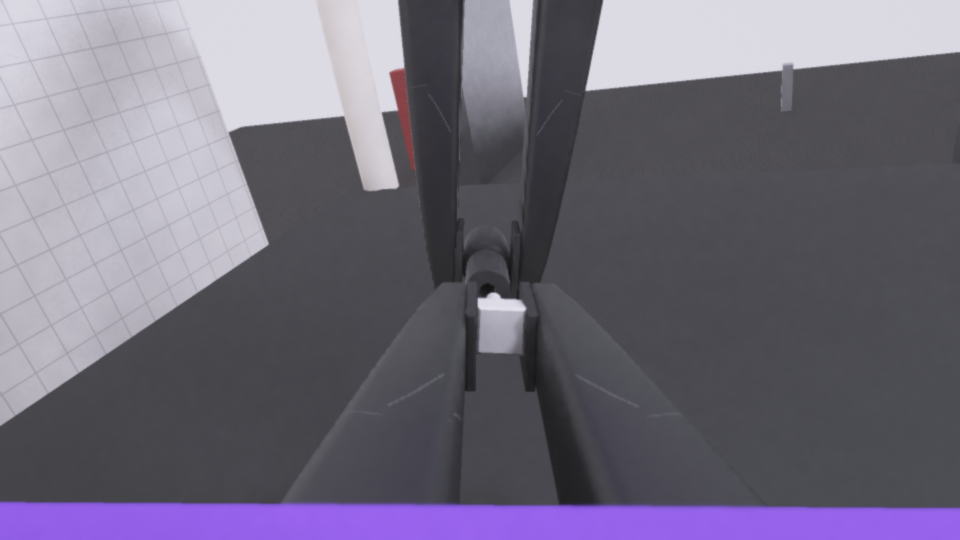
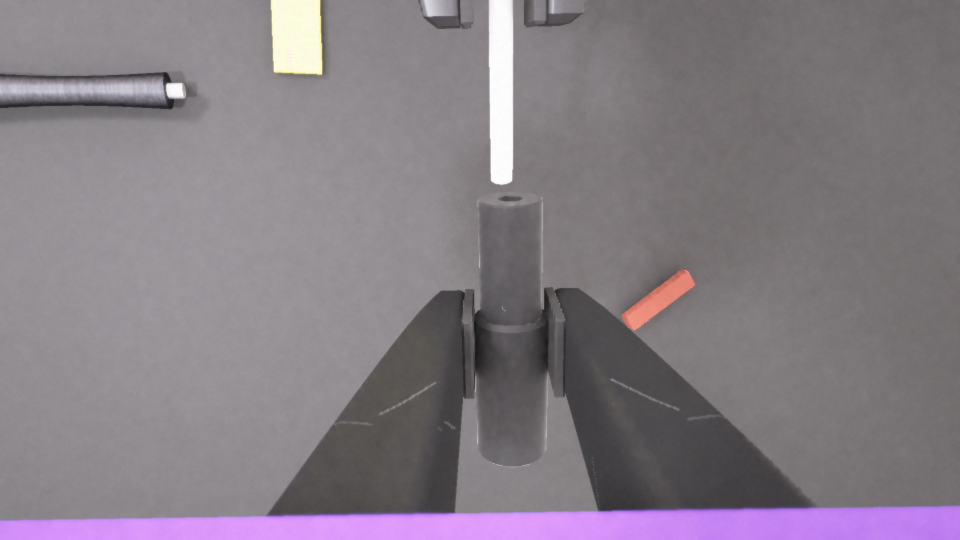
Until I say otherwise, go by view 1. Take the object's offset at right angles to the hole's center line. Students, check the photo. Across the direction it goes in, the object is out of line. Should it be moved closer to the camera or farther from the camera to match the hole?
Closer

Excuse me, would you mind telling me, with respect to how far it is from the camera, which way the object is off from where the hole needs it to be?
Too far from the camera

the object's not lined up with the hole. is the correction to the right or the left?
to the left

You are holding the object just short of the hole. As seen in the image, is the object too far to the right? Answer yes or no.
Yes

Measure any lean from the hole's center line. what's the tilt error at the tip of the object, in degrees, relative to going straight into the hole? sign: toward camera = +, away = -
-11°

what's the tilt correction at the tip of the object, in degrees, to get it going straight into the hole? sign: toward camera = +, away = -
+11°

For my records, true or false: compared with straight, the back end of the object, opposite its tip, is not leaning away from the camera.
True
